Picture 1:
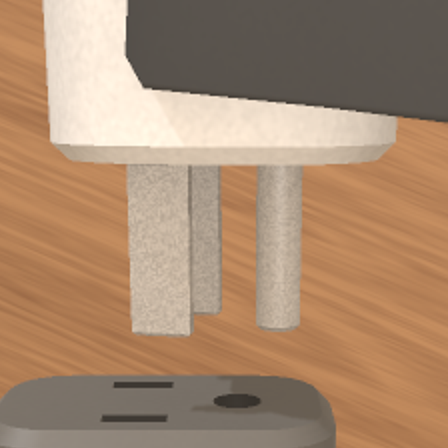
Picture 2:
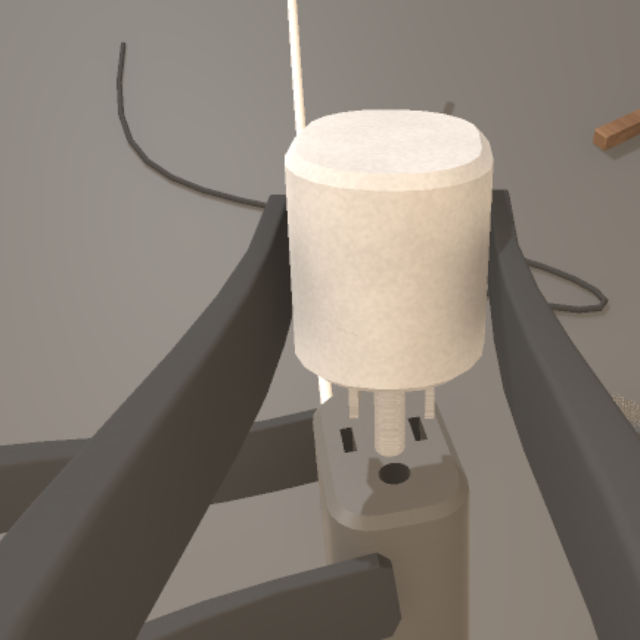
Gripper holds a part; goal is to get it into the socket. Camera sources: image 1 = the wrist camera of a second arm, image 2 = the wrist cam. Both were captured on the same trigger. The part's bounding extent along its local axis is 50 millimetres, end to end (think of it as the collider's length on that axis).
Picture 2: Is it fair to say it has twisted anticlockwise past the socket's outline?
No
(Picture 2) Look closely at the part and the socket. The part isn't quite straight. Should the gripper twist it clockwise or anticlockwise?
anticlockwise
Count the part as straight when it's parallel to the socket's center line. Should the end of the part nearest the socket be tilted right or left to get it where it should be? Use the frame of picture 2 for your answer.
right
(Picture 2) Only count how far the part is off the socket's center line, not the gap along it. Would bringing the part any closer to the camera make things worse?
Yes
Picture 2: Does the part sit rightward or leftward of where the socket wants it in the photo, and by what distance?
Rightward, 1 mm
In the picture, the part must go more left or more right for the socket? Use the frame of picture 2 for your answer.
More left
